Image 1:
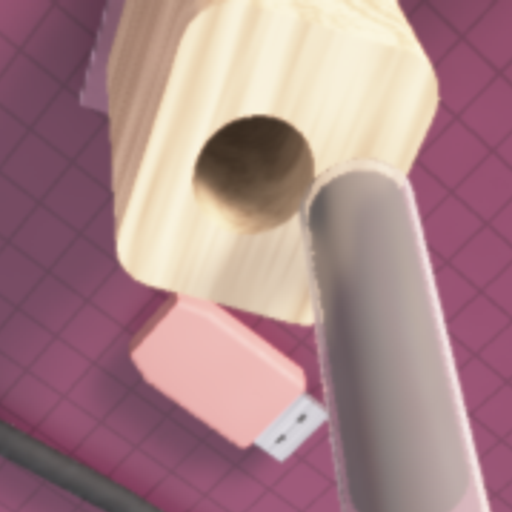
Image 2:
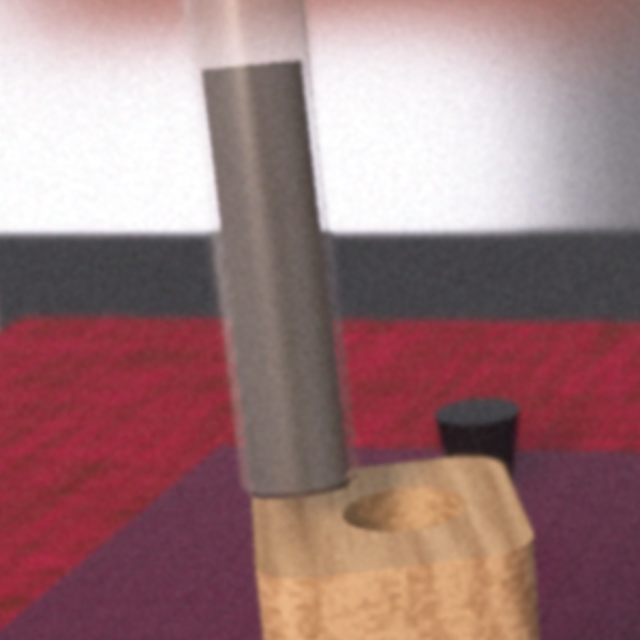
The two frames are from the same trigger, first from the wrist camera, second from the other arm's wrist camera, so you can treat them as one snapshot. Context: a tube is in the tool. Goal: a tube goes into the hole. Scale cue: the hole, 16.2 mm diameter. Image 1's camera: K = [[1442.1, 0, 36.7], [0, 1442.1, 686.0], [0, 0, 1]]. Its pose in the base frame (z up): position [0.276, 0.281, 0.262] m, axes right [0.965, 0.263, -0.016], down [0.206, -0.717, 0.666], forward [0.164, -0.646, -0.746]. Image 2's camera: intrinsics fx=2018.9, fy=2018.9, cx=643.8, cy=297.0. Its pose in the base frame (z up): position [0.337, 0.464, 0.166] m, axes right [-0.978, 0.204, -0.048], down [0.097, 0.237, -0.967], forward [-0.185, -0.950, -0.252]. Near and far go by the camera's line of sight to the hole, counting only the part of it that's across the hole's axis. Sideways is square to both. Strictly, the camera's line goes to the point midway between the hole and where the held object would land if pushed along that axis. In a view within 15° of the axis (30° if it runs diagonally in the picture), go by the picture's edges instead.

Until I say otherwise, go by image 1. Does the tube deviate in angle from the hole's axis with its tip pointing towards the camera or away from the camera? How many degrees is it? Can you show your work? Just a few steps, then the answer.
If it were straight, the tube would be seen about 26° from end-on
It's seen about 33° from end-on
Its tail end leans 33 - 26 = 7° away from the camera, so its tip points towards the camera
Final answer: 7° towards
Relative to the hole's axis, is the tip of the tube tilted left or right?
right
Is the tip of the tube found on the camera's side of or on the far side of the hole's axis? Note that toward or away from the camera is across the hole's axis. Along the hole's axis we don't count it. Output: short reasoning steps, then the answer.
Image 1: tip at (355,205), hole at (253,176)
Image 2: tip at (301,487), hole at (404,509)
Let g be the gap along the axis, d the offset away from image 1's camera, and s the offset to the right in image 1
s ≈ 11.3 mm
In image 1 it looks 7.3 mm out along the axis: 0.4 g + 0.92 d - 0.06 s = 7.3
In image 2 it looks 3.9 mm out along the axis: 0.94 g + 0.26 d - 0.23 s = 3.9
Solving: g = 5.1 mm, d = 6.4 mm
Final answer: far side
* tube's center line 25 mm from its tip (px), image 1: (377,321)
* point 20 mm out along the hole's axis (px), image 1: (269,242)
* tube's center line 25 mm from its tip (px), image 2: (278,294)
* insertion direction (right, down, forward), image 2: [0.05, 0.97, 0.25]
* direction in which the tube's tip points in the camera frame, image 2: [0.10, 0.99, 0.12]
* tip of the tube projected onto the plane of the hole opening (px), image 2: (305,525)
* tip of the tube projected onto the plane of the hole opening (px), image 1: (349,189)
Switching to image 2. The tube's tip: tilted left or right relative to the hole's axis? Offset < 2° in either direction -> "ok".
ok
